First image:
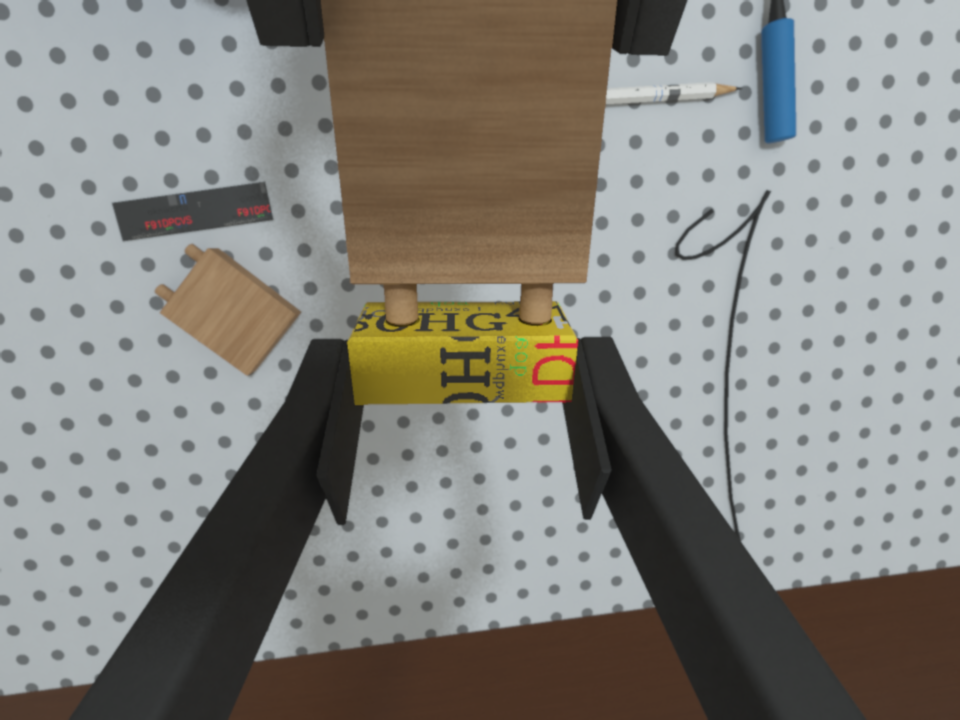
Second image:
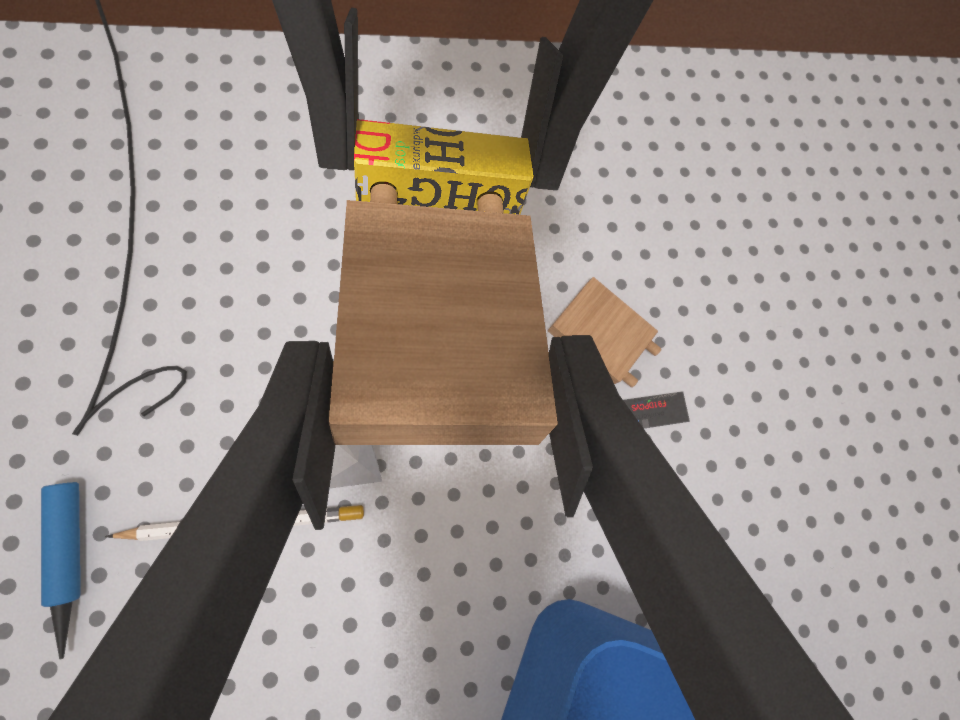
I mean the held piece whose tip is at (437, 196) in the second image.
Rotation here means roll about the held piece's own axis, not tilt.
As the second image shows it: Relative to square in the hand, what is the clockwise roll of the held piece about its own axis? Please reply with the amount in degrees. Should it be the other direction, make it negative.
+7
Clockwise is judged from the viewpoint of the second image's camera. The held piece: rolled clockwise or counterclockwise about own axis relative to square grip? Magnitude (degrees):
Clockwise, 7°
